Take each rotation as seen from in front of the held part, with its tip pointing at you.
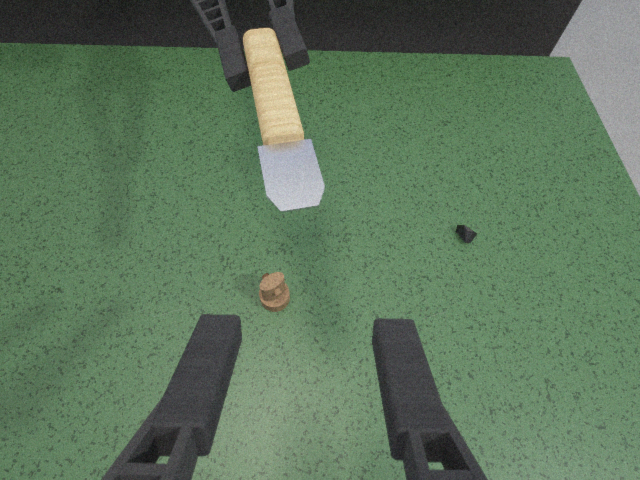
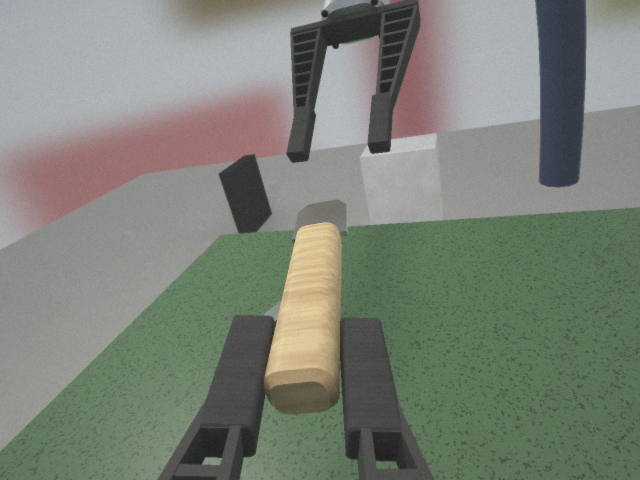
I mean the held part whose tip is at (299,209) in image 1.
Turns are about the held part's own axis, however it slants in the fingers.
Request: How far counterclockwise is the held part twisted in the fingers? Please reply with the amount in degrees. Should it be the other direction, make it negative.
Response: -13
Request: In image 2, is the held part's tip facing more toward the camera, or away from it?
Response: Away
